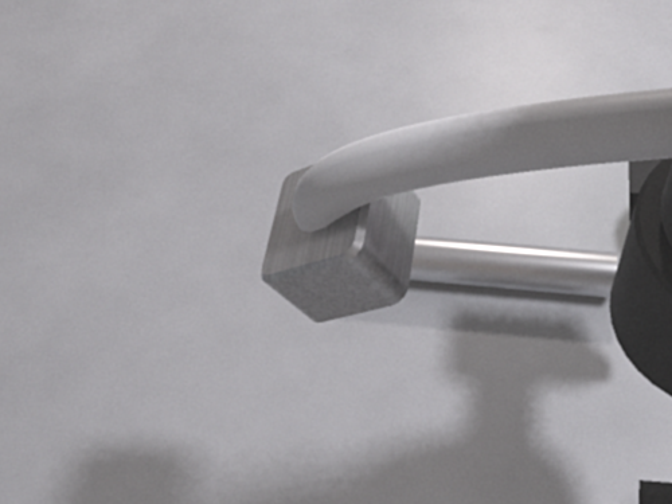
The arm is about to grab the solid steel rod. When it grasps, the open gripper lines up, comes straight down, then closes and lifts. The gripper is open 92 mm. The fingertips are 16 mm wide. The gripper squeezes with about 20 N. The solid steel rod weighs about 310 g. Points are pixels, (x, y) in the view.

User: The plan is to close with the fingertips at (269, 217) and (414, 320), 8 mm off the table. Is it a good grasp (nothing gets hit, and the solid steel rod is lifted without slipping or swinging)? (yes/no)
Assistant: no
